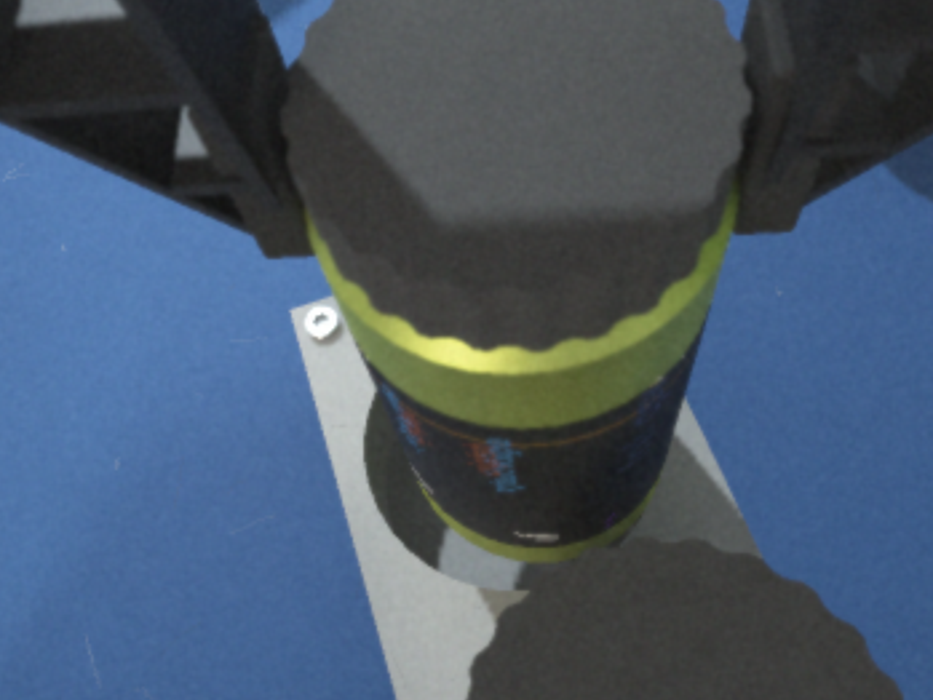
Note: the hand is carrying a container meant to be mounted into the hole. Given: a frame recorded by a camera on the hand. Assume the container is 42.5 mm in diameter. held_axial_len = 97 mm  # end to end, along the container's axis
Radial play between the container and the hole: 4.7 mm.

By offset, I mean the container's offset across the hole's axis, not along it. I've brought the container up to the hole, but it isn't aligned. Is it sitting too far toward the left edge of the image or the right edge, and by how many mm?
The right edge, 4.8 mm

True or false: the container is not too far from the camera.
True

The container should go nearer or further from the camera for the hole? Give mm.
Further, 2.2 mm.
